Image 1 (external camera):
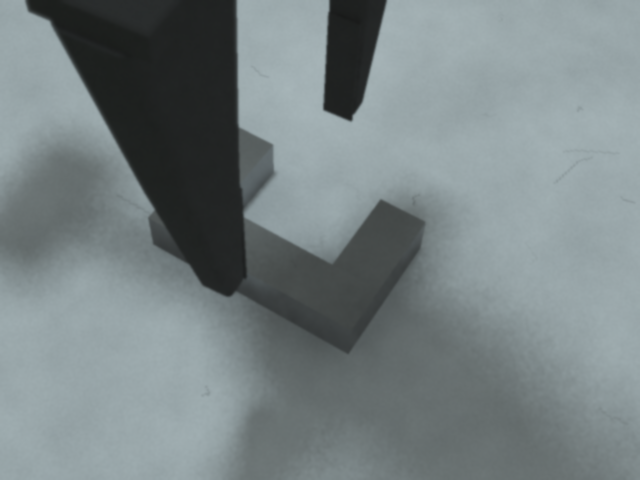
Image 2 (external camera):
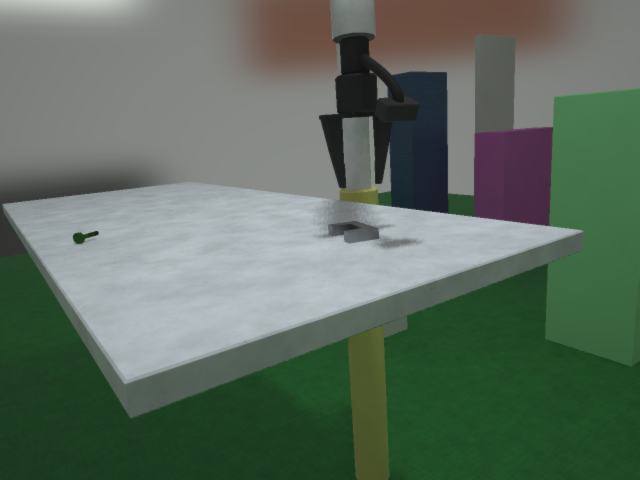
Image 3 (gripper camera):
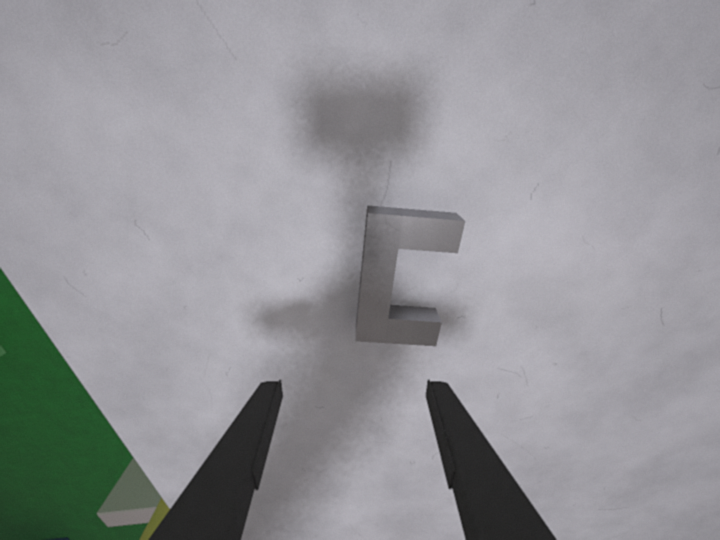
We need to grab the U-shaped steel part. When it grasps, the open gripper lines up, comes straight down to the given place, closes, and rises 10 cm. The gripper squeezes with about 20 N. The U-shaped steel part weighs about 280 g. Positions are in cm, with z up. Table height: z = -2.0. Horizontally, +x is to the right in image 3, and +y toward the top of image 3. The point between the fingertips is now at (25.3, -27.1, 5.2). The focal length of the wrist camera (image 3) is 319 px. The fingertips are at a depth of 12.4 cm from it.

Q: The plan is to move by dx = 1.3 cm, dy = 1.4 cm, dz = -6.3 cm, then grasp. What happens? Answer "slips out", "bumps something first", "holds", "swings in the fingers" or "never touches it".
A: holds

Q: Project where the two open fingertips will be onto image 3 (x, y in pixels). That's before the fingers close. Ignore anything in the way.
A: (327, 280) and (429, 281)

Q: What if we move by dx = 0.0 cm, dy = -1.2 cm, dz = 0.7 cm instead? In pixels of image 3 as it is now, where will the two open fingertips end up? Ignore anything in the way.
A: (281, 425) and (427, 425)

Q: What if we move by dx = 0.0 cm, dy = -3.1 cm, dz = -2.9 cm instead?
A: (299, 390) and (409, 390)

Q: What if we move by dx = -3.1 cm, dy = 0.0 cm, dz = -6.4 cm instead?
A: (251, 302) and (350, 302)

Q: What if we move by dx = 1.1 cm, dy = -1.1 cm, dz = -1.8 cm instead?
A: (317, 376) and (440, 376)

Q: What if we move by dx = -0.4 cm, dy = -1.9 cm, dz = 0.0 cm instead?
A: (277, 422) and (412, 422)

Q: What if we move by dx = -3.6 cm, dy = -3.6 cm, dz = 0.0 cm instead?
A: (209, 450) and (337, 449)

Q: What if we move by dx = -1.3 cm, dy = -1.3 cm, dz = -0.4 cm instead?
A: (255, 402) and (389, 402)
